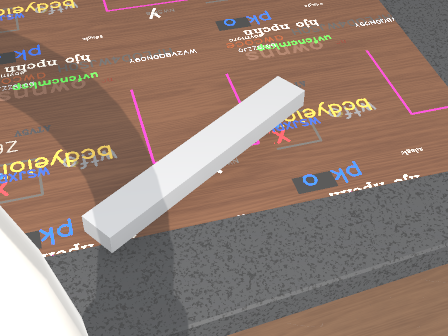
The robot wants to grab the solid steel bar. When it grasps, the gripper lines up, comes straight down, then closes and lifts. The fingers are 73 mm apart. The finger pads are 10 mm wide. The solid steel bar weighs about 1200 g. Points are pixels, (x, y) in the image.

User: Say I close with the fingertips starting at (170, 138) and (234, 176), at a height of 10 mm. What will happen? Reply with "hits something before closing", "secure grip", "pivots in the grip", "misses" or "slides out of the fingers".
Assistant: secure grip
